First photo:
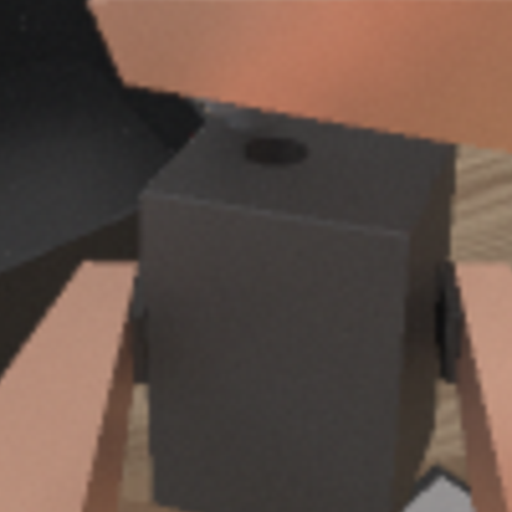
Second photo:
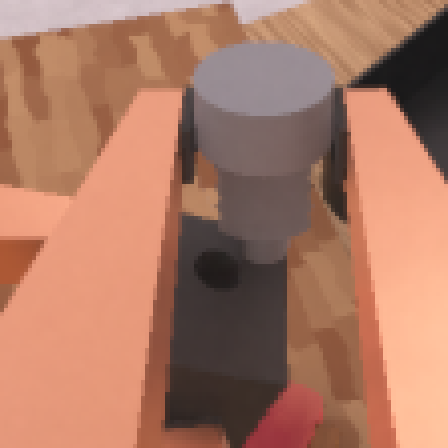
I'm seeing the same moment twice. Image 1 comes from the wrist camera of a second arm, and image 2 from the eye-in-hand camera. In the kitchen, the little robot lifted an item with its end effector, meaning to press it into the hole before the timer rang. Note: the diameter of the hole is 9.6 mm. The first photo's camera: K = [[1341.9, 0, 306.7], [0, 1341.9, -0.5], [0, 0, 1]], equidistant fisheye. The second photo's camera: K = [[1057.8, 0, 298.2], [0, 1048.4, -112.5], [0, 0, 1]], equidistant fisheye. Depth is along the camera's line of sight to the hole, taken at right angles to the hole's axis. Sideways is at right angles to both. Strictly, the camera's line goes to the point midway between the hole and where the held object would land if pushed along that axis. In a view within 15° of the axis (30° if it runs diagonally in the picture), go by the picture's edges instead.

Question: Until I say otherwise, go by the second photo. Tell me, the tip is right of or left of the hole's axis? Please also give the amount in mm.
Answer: right, 5.9 mm
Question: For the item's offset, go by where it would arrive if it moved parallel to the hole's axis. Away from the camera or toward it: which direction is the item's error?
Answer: Away from the camera.
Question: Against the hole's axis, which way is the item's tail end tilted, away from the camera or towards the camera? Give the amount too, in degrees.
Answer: away, 4°
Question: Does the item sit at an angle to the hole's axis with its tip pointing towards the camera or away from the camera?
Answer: towards
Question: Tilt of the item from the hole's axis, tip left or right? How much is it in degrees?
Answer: right, 21°
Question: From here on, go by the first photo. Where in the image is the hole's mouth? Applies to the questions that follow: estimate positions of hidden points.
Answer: x=274, y=151
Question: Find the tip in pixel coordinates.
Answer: x=254, y=111
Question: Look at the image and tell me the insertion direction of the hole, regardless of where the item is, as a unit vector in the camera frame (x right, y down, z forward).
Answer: [-0.02, 0.95, 0.32]
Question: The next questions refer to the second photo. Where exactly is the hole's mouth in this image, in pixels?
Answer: x=218, y=270
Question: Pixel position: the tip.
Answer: x=264, y=250
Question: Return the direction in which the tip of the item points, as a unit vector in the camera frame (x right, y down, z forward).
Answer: [-0.01, 0.93, 0.37]
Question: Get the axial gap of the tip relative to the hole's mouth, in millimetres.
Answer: 1.7 mm
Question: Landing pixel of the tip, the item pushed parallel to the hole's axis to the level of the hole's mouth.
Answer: x=261, y=254
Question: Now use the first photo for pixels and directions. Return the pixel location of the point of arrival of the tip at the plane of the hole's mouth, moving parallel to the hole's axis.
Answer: x=254, y=121
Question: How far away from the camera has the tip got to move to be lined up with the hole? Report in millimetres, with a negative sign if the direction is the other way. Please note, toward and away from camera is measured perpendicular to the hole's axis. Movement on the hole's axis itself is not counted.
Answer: -10.0
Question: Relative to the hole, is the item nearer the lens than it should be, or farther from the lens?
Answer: Farther
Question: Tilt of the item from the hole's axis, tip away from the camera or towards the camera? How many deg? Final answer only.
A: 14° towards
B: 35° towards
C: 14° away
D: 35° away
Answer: C
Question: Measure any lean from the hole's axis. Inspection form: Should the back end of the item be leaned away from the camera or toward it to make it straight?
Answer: The back end should be leaned 14° away from the camera.
